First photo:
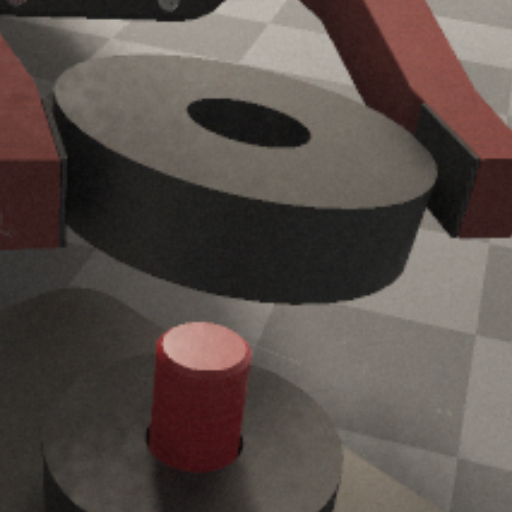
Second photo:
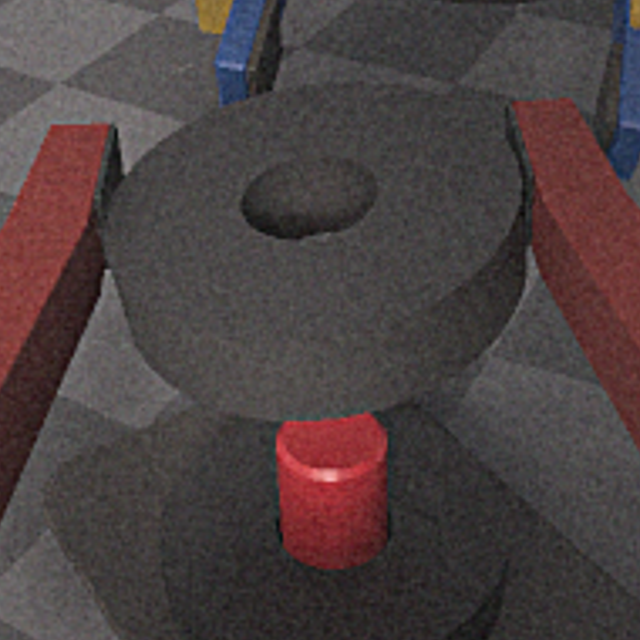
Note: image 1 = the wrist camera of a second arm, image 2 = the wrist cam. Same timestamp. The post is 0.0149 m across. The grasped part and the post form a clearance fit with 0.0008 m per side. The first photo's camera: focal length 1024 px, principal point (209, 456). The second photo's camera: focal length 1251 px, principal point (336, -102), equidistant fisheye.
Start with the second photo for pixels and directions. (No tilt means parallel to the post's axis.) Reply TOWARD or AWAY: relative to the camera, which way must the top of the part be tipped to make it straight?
AWAY
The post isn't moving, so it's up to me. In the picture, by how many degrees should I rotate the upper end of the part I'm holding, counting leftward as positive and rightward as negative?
-7.0°
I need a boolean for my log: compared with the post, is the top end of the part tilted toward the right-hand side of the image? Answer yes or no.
no
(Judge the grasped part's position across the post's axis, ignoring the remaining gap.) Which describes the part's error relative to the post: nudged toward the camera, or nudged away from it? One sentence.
It's nudged away from the camera.
